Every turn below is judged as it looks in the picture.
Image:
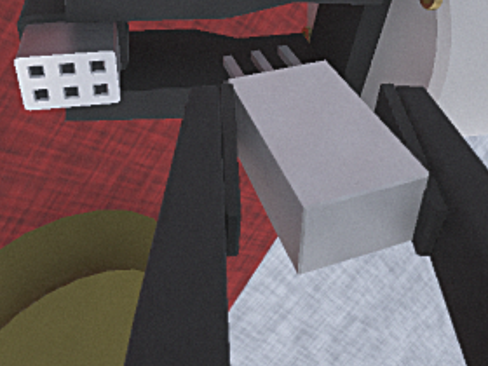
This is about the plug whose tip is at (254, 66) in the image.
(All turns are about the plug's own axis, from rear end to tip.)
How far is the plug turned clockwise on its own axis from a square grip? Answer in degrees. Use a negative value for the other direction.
-1
